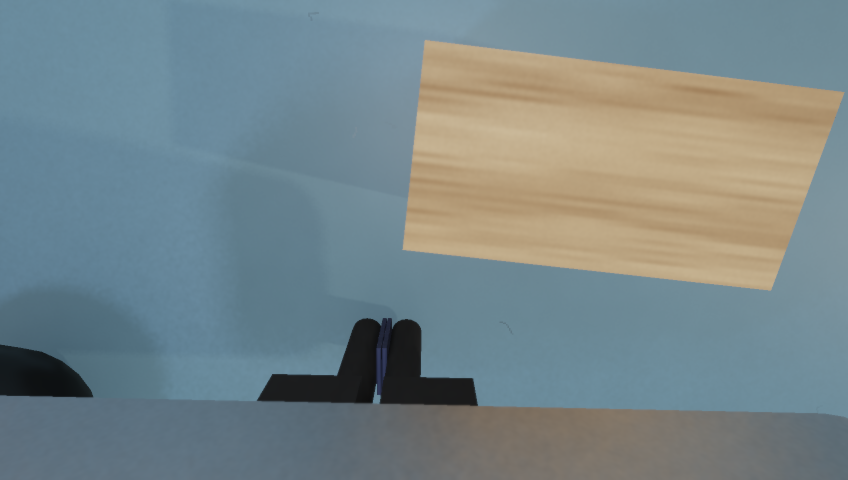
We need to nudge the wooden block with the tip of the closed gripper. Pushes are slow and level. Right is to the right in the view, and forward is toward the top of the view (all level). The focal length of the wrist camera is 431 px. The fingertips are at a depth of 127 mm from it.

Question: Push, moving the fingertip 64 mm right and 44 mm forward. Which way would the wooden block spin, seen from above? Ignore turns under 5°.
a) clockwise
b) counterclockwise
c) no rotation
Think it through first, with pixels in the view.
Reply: The push goes from (387, 339) to (624, 190).
In the view, it goes mostly right.
The center of mass is at (568, 160). Projected to the push's height, it's at (546, 153).
The push's line passes below the center of mass.
Pushing right, below the center of mass, turns it counterclockwise.
Answer: b
